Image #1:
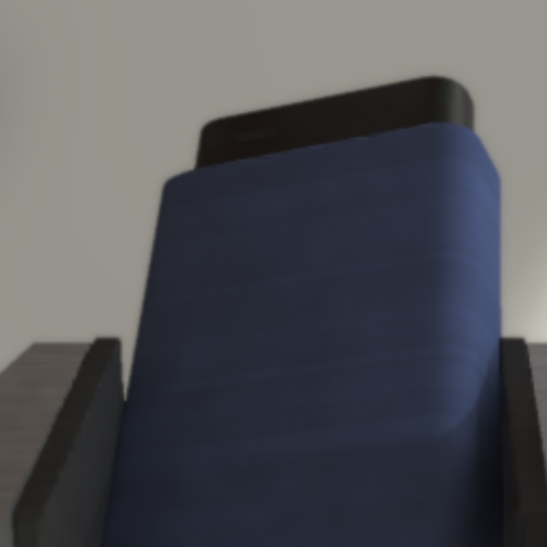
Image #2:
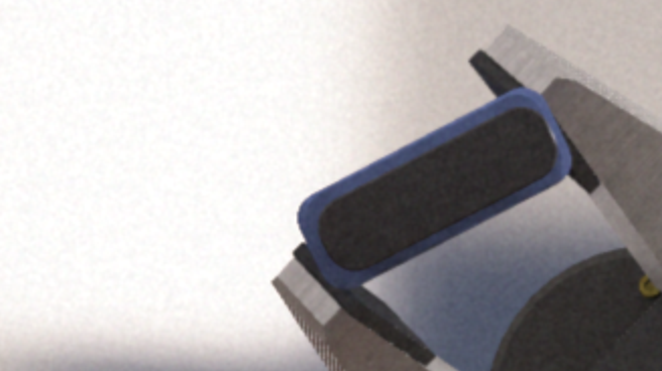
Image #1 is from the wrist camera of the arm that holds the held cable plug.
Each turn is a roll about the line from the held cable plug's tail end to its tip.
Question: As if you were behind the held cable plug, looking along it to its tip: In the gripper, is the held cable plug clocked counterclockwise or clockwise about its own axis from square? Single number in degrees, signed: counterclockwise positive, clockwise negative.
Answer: 19.7
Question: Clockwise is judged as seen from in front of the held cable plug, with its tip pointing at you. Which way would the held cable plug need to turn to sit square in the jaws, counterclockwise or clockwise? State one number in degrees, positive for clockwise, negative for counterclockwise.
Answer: -19.7
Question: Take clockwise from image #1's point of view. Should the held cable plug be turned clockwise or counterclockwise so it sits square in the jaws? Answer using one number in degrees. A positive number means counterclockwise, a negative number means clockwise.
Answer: -19.7
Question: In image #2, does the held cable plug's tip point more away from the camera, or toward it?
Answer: toward
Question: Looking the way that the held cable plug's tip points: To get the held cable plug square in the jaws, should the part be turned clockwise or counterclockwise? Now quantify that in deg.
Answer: clockwise, 19.7°
